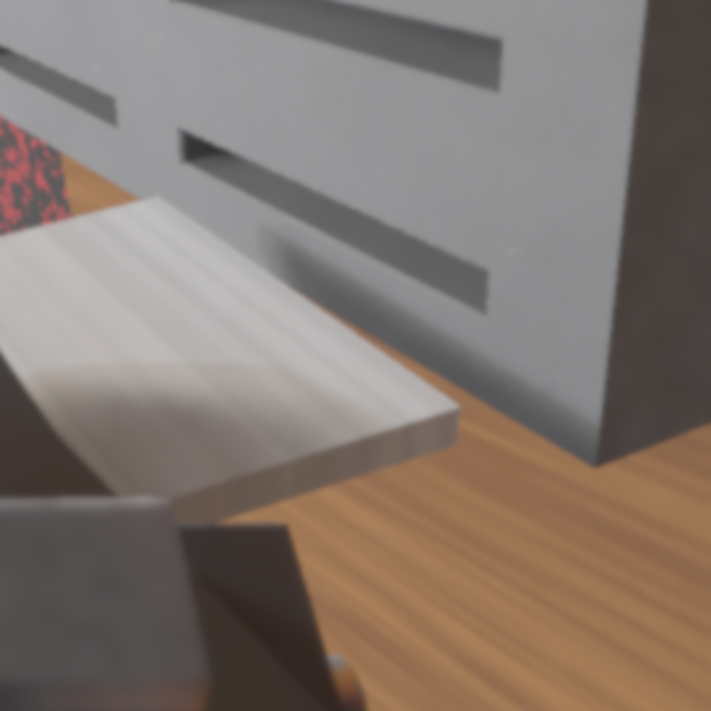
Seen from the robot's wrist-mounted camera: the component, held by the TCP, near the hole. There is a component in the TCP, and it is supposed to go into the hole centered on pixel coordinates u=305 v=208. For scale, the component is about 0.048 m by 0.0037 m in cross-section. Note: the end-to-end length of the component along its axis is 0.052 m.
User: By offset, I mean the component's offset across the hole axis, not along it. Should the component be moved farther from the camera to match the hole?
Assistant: Yes
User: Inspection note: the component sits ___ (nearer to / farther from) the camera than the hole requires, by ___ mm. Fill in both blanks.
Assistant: Nearer to, 7.7 mm
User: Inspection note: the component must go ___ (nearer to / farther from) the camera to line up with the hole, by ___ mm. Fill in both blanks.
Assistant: Farther from, 7.7 mm
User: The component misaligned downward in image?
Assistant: Yes
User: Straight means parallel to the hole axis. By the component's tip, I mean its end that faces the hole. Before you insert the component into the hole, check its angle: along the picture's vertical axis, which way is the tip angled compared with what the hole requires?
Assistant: Down
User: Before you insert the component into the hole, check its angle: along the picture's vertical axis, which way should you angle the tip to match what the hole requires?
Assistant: Up
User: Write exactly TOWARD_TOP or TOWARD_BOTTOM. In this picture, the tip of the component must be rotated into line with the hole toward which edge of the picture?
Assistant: TOWARD_TOP
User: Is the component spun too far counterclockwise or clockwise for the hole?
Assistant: Clockwise
